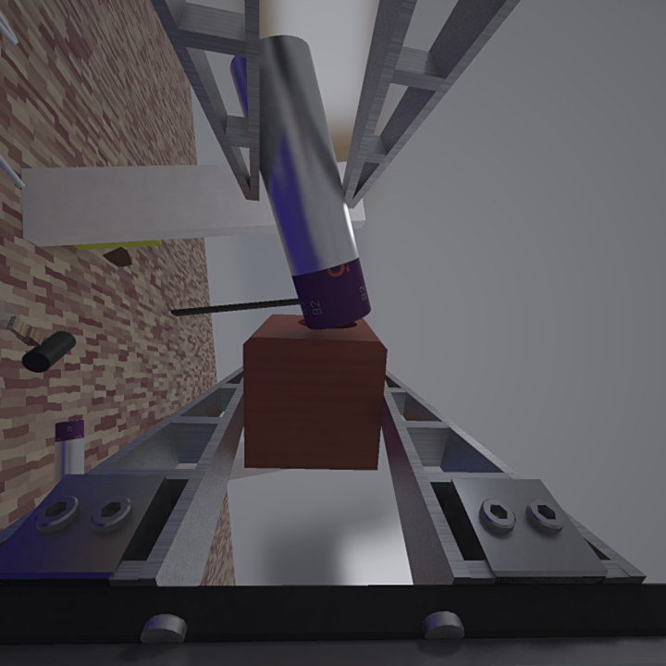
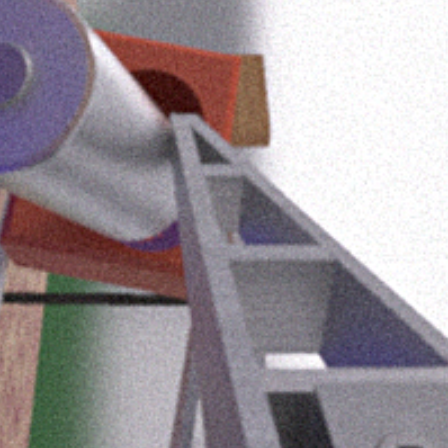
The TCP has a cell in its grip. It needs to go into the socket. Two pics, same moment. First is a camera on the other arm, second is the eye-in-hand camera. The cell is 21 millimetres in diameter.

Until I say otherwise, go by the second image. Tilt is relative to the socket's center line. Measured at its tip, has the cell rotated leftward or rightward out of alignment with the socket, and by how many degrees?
Rightward, 18°
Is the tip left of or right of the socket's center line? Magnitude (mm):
0.4 mm right
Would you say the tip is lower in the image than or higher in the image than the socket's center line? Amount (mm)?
15.4 mm lower
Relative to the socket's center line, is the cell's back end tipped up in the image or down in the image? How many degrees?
1° down
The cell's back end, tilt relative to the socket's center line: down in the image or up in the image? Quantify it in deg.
1° down
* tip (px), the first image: [338, 318]
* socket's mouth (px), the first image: [327, 322]
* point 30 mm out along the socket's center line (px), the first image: [331, 237]
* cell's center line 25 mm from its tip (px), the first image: [317, 238]
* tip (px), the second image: [154, 193]
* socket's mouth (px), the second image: [150, 120]
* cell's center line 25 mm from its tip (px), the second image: [117, 165]
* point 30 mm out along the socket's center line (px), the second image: [164, 67]
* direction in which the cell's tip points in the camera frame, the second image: [0.26, 0.35, 0.90]
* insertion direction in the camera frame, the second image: [-0.05, 0.38, 0.92]
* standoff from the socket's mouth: 4.4 mm
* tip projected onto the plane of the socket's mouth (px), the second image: [152, 198]
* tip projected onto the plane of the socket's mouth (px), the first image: [338, 331]
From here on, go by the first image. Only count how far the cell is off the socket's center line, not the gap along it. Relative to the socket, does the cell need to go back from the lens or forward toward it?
Back from the lens, 15.0 mm.
